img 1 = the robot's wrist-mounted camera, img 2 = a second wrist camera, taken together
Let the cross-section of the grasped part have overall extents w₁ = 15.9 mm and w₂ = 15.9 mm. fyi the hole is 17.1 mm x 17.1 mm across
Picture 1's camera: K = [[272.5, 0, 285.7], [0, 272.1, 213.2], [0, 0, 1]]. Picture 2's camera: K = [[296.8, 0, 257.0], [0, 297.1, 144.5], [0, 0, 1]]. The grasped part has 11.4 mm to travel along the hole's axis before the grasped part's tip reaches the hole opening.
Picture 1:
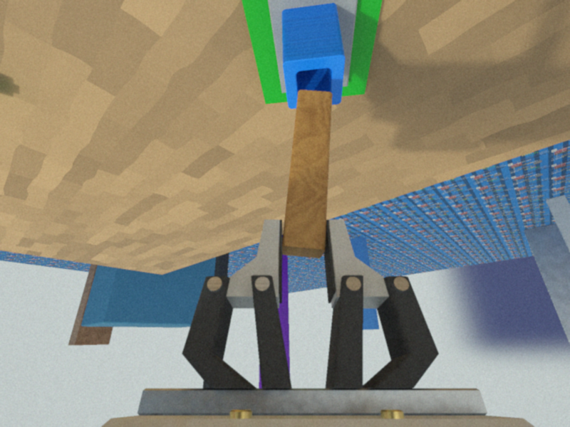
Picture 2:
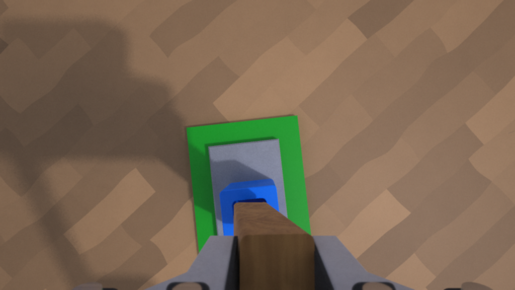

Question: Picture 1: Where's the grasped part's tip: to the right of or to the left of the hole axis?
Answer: Left

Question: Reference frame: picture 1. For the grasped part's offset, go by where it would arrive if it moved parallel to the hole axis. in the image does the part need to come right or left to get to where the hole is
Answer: right

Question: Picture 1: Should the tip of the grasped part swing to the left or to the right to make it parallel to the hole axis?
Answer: Left

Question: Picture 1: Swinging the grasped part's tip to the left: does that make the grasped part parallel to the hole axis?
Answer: Yes

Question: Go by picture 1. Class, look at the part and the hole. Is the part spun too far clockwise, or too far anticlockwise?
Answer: clockwise

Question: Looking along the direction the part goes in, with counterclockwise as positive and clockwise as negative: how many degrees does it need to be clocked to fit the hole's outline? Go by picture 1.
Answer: 6°

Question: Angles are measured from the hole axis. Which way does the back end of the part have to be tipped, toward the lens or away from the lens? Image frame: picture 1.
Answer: Toward the lens

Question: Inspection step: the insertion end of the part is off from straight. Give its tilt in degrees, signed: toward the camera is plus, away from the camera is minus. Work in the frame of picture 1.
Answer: 3°
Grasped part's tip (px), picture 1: (313, 103)
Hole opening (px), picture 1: (314, 85)
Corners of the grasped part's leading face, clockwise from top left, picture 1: (298, 89), (332, 92), (327, 116), (296, 113)
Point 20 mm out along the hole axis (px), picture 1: (316, 115)
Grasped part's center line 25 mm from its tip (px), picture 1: (310, 147)
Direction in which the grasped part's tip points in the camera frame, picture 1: [0.10, -0.93, 0.35]
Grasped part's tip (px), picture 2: (251, 220)
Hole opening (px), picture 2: (250, 216)
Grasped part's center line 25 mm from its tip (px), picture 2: (256, 230)
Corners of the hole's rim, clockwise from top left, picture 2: (231, 201), (265, 197), (269, 232), (235, 236)
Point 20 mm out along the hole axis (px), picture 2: (248, 226)
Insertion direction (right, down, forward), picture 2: [0.02, 0.03, 1.00]
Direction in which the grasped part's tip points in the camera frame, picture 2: [-0.10, 0.10, 0.99]
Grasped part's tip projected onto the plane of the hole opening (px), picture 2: (252, 215)
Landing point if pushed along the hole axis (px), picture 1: (312, 86)

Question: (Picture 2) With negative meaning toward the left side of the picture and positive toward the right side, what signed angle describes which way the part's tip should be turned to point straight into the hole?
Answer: +7°
